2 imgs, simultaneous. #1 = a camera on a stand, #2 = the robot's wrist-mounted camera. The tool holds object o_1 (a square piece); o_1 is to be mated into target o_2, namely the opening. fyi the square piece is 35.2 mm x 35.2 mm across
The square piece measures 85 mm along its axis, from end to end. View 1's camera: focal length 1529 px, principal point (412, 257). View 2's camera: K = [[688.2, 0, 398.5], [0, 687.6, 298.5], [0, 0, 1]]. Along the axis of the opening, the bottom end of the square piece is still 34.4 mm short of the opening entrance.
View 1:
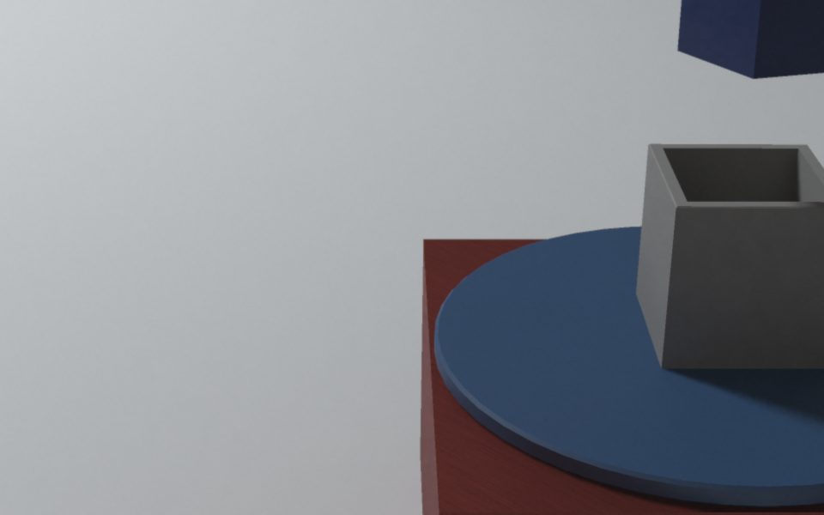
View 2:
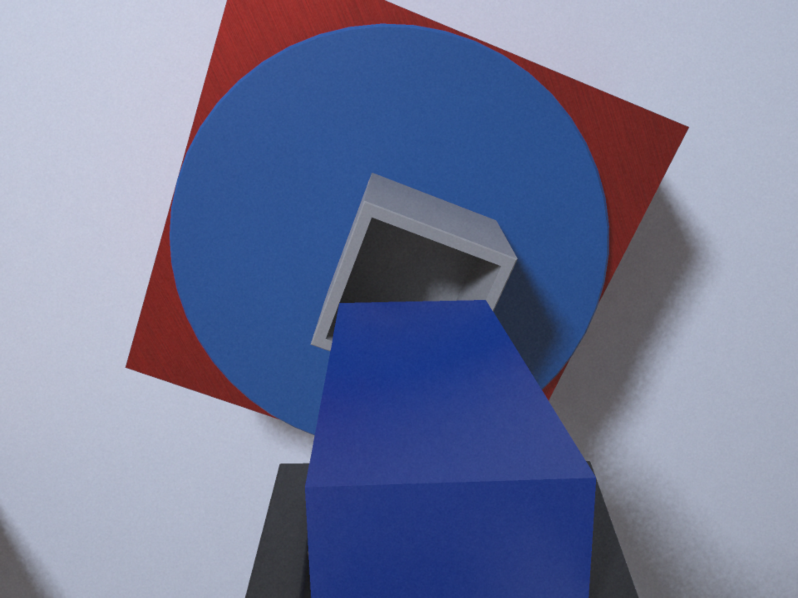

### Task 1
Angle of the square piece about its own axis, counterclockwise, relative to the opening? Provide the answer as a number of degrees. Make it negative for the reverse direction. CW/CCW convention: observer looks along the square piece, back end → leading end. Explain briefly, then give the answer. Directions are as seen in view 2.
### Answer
Across its leading end, its midline runs from (341, 372) to (484, 368)
Matched to the opening, that would run from (346, 346) to (479, 393)
So it's rolled about 22° counterclockwise
So: 22

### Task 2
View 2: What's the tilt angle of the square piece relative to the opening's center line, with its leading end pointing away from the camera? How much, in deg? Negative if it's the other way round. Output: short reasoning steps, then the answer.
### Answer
Leading end at (413, 370)
50 mm back along its center line: (429, 470)
If it were straight, that would be at (417, 491)
The difference has a component of 20.0 px closer to the camera
At about 4.82 px/mm, that's 20.0 / 4.82 = 4.1 mm
Its back end leans asin(4.1 / 50) = 5° that way, so its leading end points farther from the camera
So: 5

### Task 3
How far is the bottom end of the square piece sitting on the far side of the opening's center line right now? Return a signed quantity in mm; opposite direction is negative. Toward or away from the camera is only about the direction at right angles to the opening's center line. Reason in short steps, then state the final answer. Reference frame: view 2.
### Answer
View 2: leading end at (413, 370), opening at (411, 303)
View 1: leading end at (770, 59), opening at (745, 173)
Let g be the gap along the axis, d the offset away from view 2's camera, and s the offset to the right in view 2
s ≈ 0.0 mm
In view 2 it looks 16.6 mm out along the axis: 0.34 g + 0.94 d = 16.6
In view 1 it looks 30.5 mm out along the axis: 0.93 g - 0.29 d + 0.22 s = 30.5
Solving: g = 34.4 mm, d = 5.2 mm
So: 5.2
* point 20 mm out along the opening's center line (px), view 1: (752, 105)
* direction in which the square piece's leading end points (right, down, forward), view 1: [-0.02, 0.94, 0.34]
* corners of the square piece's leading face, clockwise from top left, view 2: (339, 303), (485, 299), (483, 433), (344, 438)
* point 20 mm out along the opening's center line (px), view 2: (412, 328)
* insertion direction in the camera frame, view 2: [0.01, -0.33, 0.94]
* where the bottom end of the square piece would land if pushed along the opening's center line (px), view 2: (412, 319)
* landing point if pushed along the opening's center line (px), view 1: (756, 180)

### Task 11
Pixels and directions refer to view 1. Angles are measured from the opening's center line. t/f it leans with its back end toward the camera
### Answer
false

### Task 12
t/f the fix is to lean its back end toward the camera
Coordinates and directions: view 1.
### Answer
true

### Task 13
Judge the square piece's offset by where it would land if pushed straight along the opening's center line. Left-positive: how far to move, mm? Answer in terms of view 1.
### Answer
3.2 mm

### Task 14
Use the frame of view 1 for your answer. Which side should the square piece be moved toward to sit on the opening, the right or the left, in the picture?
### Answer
left
